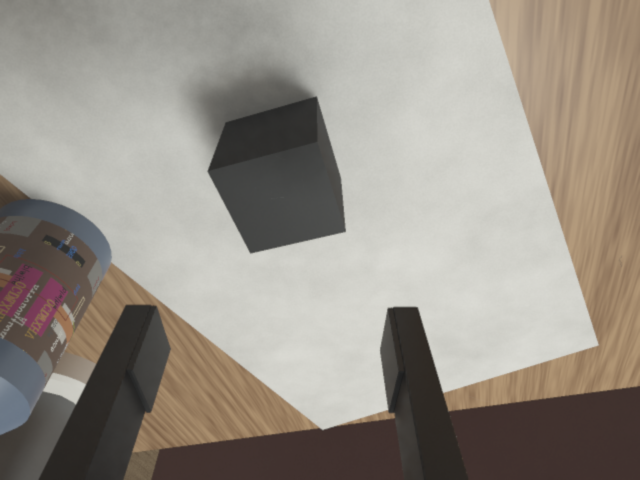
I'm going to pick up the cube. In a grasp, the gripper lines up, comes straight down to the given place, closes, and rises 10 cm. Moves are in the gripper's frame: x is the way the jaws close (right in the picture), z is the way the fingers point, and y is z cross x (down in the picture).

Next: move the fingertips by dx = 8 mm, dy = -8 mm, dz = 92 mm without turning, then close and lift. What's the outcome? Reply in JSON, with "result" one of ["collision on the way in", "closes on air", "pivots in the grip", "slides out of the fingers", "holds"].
{"result": "collision on the way in"}
